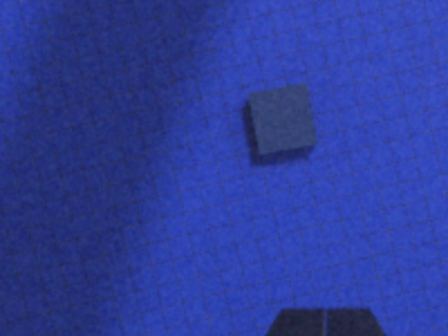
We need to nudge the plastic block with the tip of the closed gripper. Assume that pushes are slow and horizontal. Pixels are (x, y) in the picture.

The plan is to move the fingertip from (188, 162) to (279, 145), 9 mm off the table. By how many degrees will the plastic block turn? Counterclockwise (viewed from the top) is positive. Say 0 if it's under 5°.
28
